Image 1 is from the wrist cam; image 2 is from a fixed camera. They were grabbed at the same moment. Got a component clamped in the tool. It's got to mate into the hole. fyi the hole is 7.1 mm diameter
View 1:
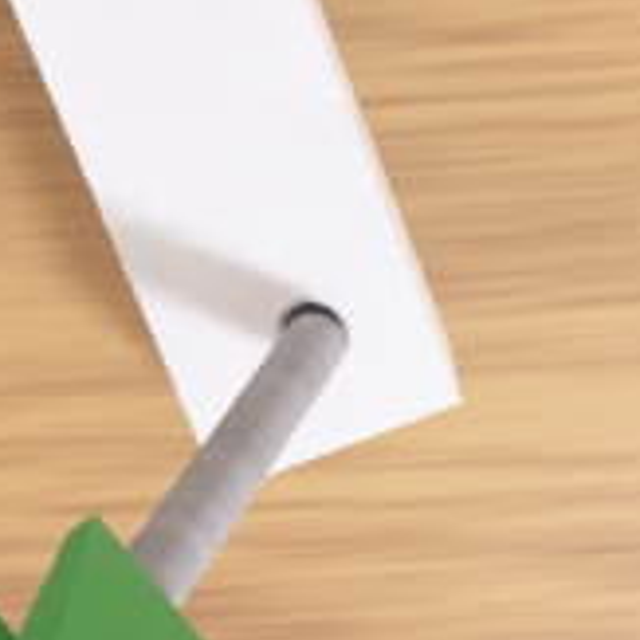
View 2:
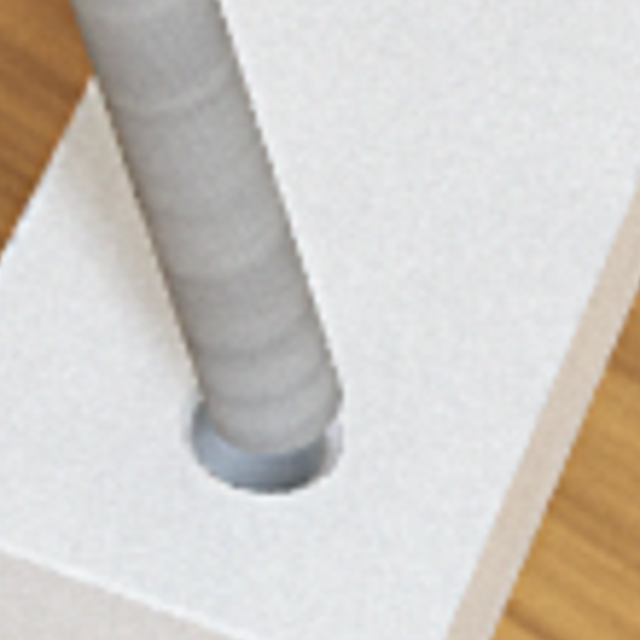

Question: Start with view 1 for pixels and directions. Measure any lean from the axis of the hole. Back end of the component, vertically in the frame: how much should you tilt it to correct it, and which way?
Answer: 13°, up
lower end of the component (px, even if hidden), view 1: [317, 339]
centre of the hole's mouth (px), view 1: [311, 335]
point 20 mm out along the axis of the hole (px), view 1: [308, 381]
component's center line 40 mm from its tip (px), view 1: [188, 526]
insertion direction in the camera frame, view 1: [0.00, -0.31, 0.95]
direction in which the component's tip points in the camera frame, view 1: [0.28, -0.50, 0.82]
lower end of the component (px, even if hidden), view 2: [278, 410]
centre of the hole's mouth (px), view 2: [261, 429]
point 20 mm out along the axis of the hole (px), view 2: [324, 165]
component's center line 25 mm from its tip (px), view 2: [167, 71]
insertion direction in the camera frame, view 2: [-0.09, 0.70, 0.71]
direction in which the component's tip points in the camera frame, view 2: [0.27, 0.70, 0.66]
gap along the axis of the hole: 2.1 mm
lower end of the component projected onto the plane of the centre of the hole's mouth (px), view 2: [272, 437]
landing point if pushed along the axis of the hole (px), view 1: [317, 335]
